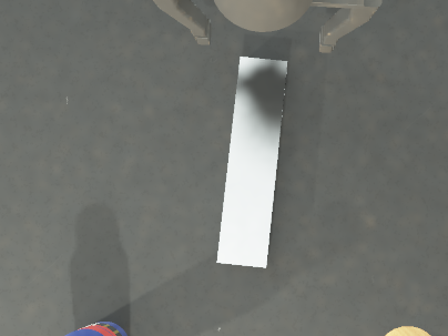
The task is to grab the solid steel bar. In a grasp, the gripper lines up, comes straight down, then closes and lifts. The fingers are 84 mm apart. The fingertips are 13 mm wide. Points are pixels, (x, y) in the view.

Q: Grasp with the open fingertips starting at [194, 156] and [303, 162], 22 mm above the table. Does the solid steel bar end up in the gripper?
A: No.
